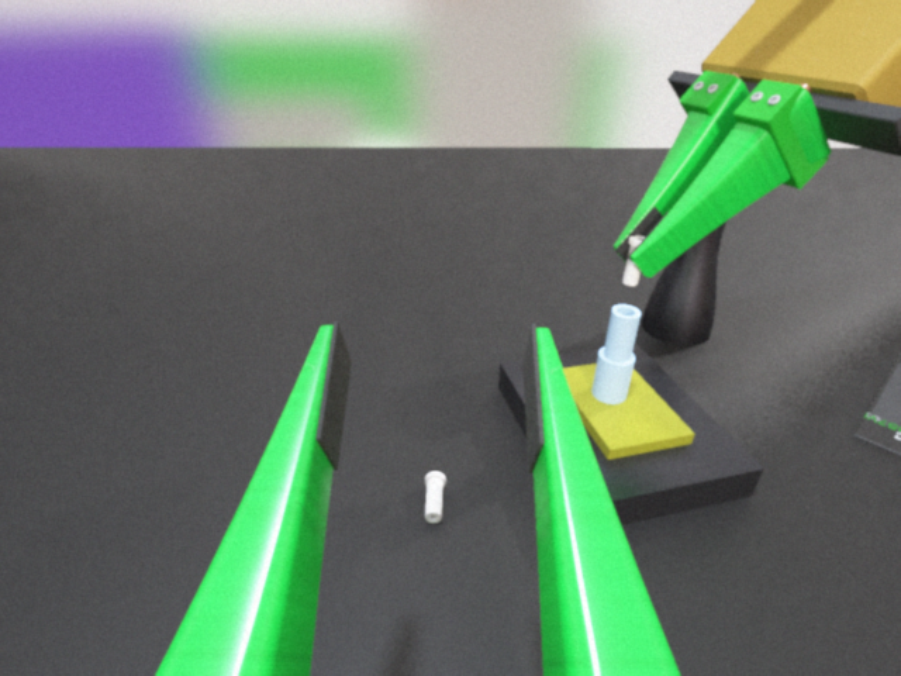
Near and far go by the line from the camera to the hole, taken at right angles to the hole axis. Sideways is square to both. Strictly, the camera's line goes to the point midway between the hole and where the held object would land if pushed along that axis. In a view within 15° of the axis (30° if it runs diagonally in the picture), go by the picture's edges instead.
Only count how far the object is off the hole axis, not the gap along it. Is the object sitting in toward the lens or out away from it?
out
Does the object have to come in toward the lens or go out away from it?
in
